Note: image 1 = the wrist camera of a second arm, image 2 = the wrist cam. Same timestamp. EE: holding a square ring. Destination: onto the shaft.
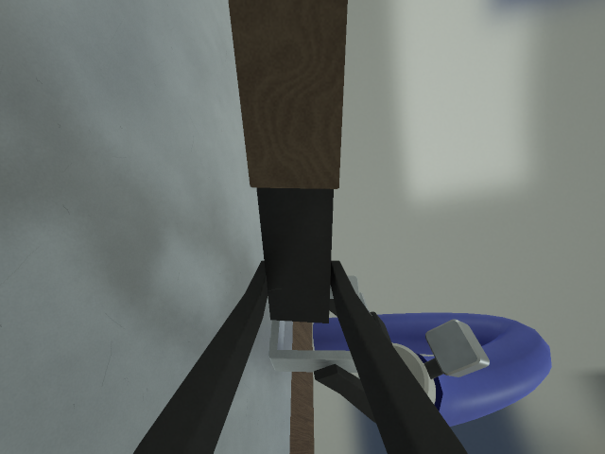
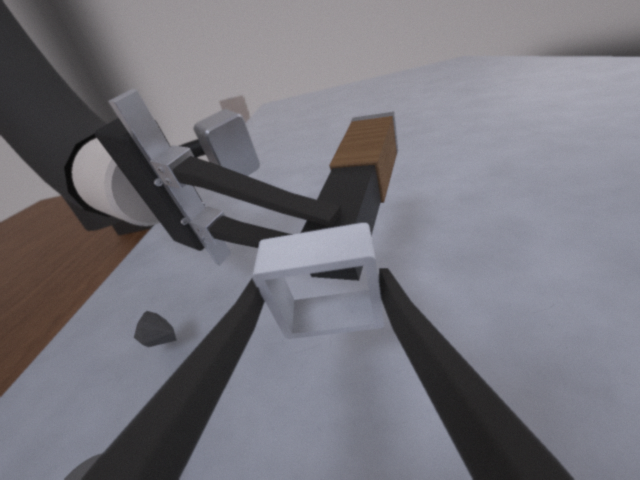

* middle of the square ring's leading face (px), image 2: (323, 269)
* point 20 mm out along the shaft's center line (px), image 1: (302, 330)
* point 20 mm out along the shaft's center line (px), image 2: (315, 296)
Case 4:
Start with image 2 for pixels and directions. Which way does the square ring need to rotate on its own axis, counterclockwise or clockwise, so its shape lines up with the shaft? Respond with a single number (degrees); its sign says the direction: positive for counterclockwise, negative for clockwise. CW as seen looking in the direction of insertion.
3
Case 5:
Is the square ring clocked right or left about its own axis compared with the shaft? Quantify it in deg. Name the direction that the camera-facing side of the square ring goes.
right, 3°
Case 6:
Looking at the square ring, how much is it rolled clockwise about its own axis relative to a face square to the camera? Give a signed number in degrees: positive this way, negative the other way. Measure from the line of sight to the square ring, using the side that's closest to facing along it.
-11
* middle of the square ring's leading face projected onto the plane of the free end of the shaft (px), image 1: (316, 298)
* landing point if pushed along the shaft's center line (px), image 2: (329, 252)
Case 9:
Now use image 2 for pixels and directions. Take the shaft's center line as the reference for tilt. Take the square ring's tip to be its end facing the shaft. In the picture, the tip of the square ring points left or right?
left
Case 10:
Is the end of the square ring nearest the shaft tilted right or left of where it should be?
left
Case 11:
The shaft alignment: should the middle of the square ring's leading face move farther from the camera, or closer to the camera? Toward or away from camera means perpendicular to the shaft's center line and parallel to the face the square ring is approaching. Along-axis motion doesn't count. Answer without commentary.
farther
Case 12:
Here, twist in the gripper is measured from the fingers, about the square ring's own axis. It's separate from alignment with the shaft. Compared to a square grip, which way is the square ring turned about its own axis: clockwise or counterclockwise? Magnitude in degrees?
counterclockwise, 12°
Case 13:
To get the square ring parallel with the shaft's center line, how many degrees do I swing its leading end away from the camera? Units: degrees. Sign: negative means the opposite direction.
-10
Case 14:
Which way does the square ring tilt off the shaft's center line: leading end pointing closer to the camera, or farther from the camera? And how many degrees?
farther, 10°
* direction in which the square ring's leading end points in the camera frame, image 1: [-0.07, -0.66, -0.75]
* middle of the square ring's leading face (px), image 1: (316, 313)
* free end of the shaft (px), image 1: (302, 301)
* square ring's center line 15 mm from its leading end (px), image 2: (323, 296)
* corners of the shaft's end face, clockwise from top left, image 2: (295, 242), (348, 243), (359, 280), (311, 277)
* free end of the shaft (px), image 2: (328, 262)
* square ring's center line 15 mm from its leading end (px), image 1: (317, 326)
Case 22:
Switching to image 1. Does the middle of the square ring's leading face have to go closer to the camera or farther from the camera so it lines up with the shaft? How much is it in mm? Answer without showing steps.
closer, 2.0 mm
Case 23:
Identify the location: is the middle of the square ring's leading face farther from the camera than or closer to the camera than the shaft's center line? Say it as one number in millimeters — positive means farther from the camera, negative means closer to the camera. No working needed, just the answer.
2.0
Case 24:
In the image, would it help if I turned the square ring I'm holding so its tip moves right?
Yes
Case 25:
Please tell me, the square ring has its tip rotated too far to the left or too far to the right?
Too far to the left.
